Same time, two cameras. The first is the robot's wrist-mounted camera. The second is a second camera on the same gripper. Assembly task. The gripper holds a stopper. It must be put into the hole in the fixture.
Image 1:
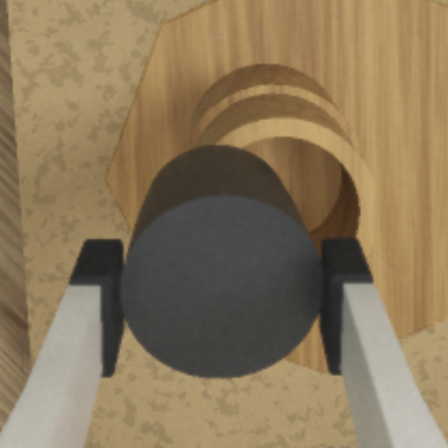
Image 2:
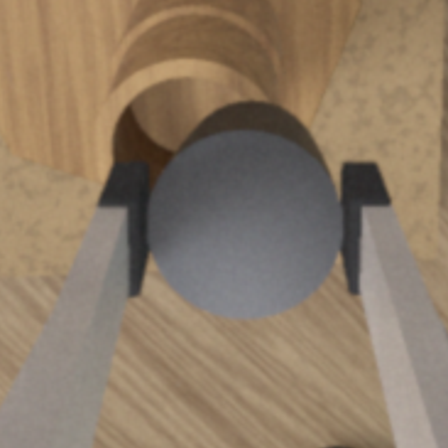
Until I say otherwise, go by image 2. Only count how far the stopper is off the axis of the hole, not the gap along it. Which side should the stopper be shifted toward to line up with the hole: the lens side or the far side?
the lens side
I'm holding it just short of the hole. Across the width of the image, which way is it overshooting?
To the right.
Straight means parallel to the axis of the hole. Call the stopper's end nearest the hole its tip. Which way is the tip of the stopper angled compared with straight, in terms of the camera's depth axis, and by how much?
Away from the camera, 8°
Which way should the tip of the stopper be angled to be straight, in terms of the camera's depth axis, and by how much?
Toward the camera, 8°
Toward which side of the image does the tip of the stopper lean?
Right
